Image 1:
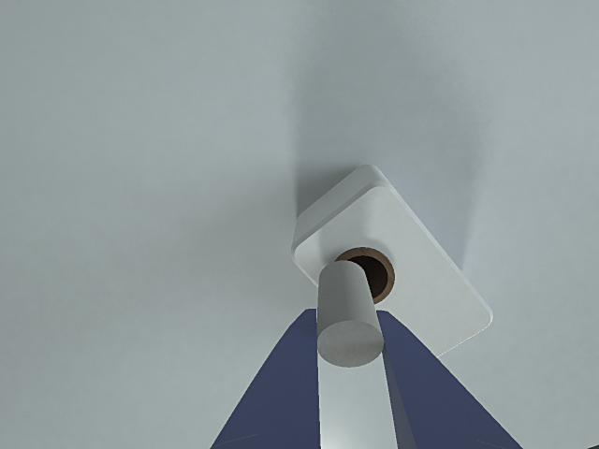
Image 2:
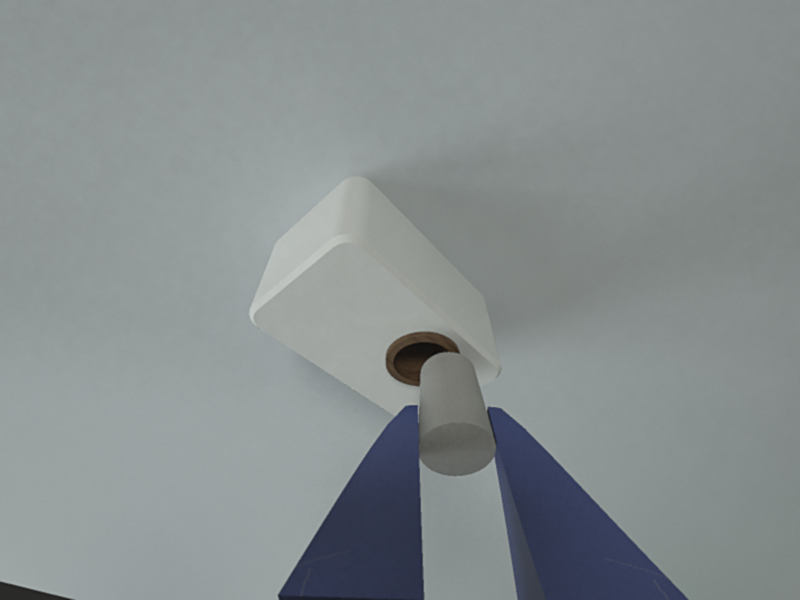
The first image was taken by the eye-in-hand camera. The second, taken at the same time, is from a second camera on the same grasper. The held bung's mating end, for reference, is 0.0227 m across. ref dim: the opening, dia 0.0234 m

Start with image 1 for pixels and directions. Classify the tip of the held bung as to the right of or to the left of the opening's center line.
left
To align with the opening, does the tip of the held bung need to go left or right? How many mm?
8.8 mm right
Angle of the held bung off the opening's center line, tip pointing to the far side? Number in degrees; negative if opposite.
-11.1
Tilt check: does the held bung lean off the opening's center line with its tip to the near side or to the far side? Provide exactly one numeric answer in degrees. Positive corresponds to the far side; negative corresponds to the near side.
-11.1
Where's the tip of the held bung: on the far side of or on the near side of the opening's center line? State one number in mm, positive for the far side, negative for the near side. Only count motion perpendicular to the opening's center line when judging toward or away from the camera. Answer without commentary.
-3.5
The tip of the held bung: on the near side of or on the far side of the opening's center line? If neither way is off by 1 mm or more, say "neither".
near side
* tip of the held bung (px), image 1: (342, 279)
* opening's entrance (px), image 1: (362, 278)
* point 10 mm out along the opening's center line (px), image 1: (364, 289)
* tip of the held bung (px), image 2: (447, 374)
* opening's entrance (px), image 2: (423, 362)
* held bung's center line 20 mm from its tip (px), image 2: (452, 411)
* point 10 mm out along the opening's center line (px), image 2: (424, 383)
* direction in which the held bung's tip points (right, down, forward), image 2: [0.03, -0.50, 0.86]
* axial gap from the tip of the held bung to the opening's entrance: 4.4 mm
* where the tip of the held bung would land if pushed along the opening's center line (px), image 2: (446, 365)
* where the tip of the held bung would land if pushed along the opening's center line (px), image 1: (341, 274)
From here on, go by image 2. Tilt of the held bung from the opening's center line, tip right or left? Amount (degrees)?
0.6 deg right
